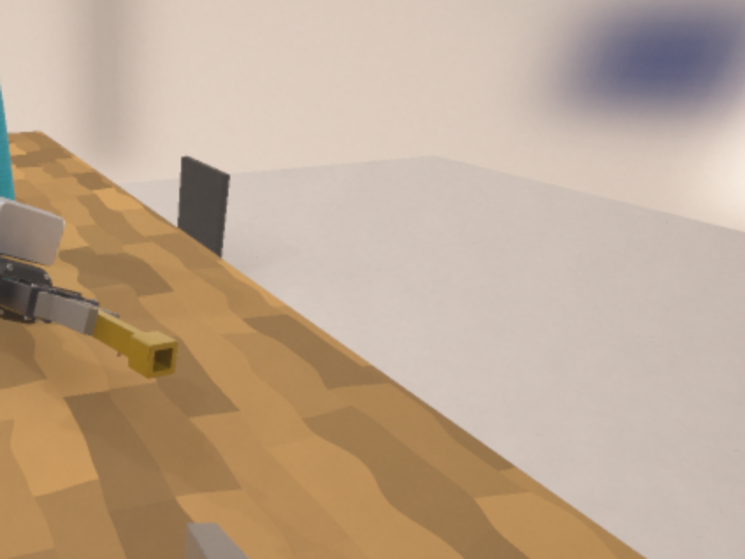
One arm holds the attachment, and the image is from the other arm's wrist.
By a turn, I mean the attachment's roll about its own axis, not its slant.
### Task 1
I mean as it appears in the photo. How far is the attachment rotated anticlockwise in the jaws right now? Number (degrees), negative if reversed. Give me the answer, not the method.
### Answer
17
